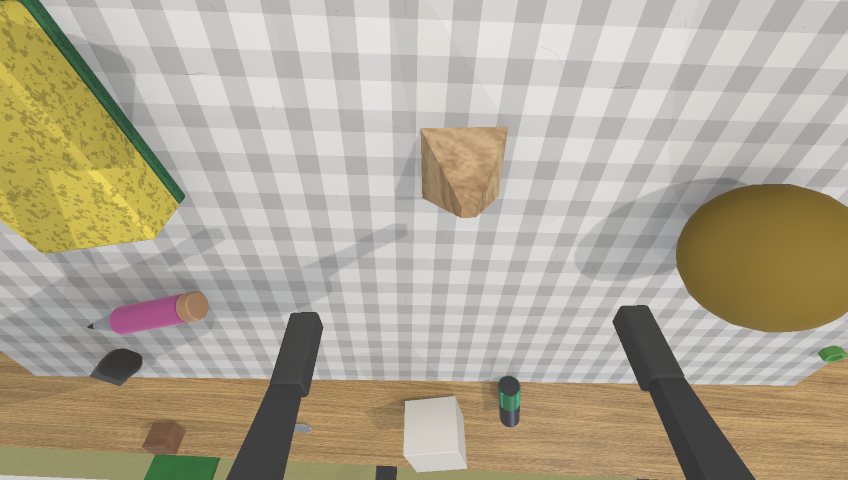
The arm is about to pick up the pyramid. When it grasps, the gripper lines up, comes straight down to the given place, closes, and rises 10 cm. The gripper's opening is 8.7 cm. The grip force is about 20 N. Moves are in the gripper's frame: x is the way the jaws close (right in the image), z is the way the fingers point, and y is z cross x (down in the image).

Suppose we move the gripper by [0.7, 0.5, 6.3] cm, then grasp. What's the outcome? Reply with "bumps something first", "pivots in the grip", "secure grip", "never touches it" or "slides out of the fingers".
secure grip
